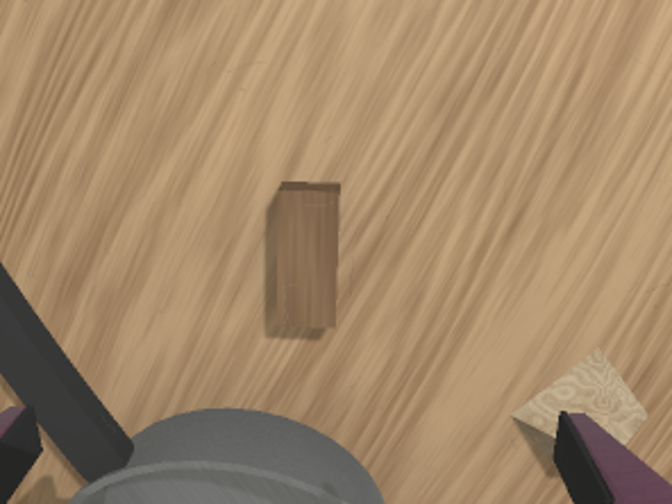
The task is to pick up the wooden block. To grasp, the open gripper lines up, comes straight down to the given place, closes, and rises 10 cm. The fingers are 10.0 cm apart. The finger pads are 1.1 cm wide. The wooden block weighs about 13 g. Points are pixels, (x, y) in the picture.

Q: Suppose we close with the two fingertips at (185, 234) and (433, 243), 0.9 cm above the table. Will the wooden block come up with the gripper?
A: Yes.
